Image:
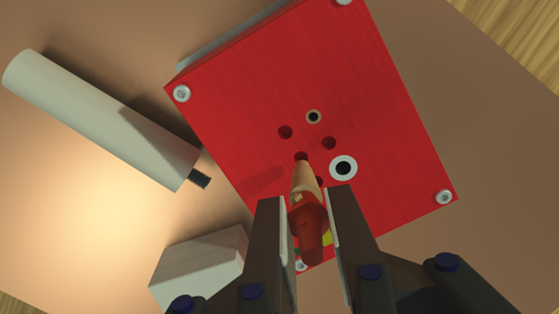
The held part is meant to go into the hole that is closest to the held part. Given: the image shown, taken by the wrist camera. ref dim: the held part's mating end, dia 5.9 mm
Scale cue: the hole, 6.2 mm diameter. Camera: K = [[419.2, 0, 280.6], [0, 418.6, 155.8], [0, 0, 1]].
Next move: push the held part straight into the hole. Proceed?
Yes. It's lined up and straight, so guide it straight in.
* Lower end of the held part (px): [302, 166]
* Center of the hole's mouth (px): [300, 157]
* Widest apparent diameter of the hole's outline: 15 px
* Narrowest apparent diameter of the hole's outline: 14 px
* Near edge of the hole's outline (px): [300, 151]
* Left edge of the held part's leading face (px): [294, 167]
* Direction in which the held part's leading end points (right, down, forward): [0.00, -0.39, 0.92]
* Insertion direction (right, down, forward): [0.00, -0.39, 0.92]
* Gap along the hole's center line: 8.9 mm
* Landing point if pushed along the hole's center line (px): [301, 157]
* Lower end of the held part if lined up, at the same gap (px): [301, 166]
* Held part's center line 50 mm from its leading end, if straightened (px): [310, 238]
